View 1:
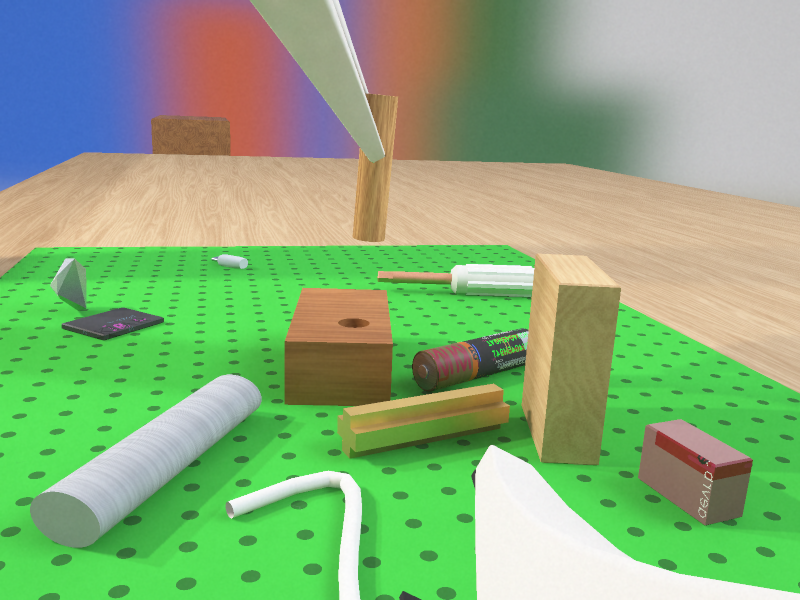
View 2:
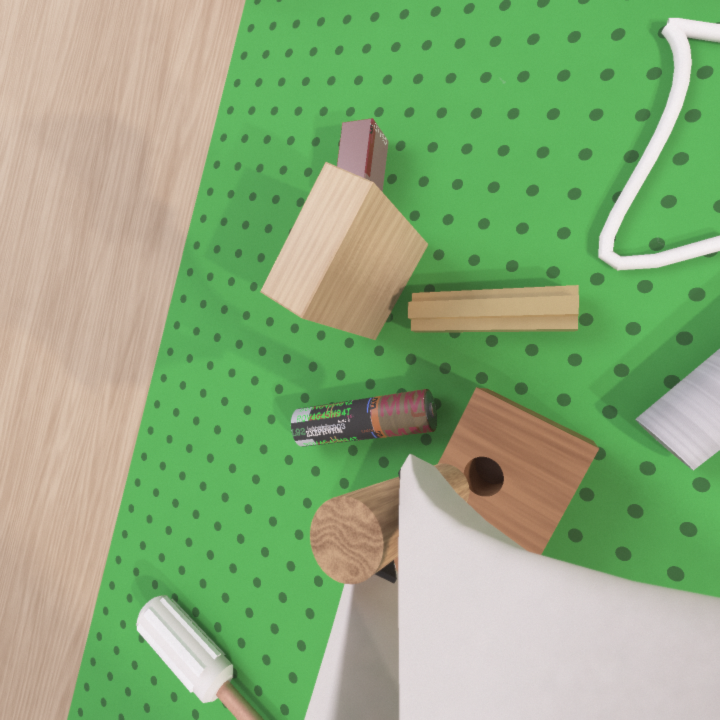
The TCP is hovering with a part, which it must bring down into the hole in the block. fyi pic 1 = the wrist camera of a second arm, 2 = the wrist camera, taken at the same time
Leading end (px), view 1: (368, 238)
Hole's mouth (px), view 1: (353, 322)
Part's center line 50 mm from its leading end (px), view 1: (379, 118)
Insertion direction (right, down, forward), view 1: [-0.04, 0.96, 0.26]
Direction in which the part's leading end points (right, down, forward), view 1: [-0.10, 0.96, 0.28]
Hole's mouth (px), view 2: (483, 476)
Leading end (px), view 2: (444, 488)
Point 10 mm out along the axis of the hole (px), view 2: (478, 481)
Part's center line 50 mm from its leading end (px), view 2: (369, 526)
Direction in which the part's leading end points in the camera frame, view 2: [0.45, 0.12, 0.88]
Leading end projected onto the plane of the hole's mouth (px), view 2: (470, 468)
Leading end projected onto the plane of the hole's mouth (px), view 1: (365, 323)

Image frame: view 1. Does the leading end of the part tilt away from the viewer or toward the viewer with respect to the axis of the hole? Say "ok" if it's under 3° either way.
ok

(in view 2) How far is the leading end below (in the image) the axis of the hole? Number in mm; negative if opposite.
-2.6

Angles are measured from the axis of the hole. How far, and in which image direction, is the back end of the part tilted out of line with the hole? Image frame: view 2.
2° to the left
